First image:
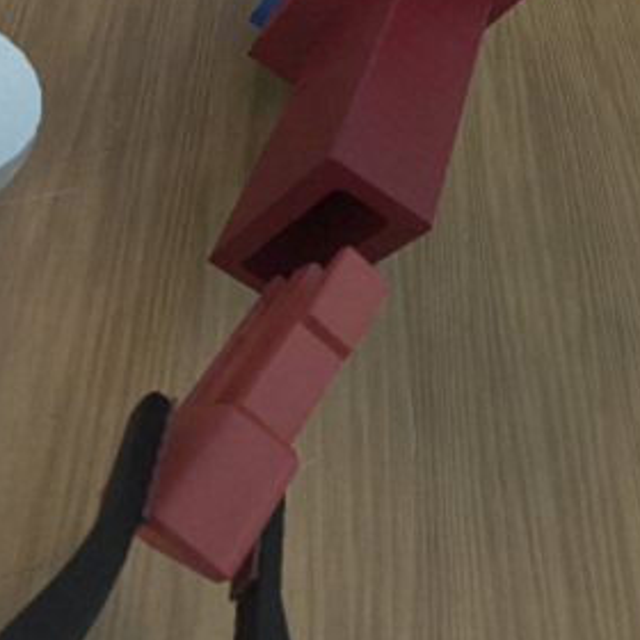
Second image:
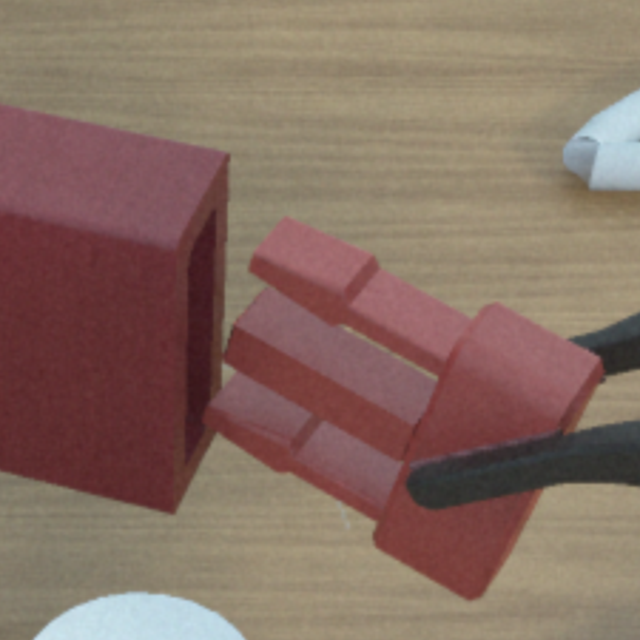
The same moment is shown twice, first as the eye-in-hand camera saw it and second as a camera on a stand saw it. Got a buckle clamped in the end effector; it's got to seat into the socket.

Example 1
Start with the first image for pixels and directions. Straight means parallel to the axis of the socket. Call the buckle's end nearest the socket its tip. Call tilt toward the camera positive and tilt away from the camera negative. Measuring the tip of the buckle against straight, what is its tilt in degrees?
+7.7°

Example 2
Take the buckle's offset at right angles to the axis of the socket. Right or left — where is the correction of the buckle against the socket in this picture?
Left

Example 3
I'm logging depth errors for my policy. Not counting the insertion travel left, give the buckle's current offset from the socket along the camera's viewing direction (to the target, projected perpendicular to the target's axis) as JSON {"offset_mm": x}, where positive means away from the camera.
{"offset_mm": 1.5}

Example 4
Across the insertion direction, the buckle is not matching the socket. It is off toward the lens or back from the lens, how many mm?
Back from the lens, 1.5 mm.

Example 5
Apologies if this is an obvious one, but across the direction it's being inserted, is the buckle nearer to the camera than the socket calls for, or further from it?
further

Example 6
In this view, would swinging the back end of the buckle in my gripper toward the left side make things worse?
Yes

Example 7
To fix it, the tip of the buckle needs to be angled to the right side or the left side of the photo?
It needs to be angled to the left side.
